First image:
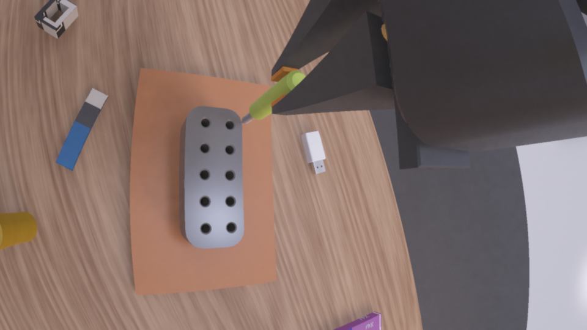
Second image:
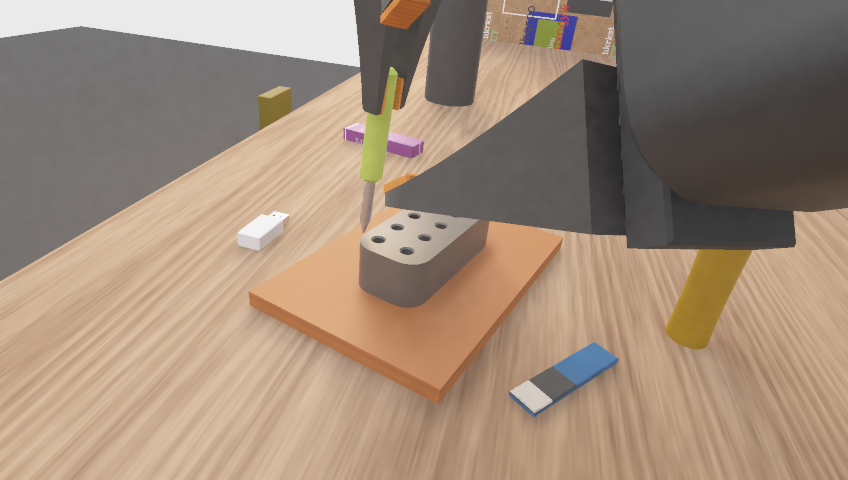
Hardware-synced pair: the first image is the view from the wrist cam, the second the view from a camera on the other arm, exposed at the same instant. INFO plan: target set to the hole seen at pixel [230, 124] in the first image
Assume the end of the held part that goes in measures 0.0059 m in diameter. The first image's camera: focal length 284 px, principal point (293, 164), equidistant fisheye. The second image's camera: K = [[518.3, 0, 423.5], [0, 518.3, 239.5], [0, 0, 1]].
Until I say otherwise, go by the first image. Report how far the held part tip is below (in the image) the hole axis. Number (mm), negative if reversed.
-2.6

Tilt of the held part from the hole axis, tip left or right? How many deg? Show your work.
Tip at (242, 122)
50 mm back along its center line: (267, 103)
If it were straight, that would be at (272, 99)
The difference has a component of 4.5 px left
At about 1.56 px/mm, that's 4.5 / 1.56 = 2.9 mm
Its rear end leans asin(2.9 / 50) = 3° that way, so its tip points right
Final answer: 3° right

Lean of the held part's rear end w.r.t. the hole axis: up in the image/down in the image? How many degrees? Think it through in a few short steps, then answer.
Tip at (242, 122)
50 mm back along its center line: (267, 103)
If it were straight, that would be at (272, 99)
The difference has a component of 4.6 px down in the image
At about 1.57 px/mm, that's 4.6 / 1.57 = 2.9 mm
Its rear end leans asin(2.9 / 50) = 3° that way, so its tip points up in the image
Final answer: 3° down
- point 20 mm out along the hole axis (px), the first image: (239, 116)
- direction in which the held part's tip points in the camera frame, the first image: [-0.46, 0.09, 0.88]
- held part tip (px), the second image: (363, 233)
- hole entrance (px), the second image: (378, 239)
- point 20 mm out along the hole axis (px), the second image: (380, 206)
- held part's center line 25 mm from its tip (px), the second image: (368, 191)
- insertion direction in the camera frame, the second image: [-0.09, 0.86, 0.50]
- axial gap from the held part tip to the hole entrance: 1.6 mm
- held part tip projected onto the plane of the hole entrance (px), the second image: (363, 235)
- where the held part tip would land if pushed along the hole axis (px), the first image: (241, 123)

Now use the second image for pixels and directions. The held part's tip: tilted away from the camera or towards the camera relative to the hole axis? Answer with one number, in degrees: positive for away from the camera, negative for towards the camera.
-1

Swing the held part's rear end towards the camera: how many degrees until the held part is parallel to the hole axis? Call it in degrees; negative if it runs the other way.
1
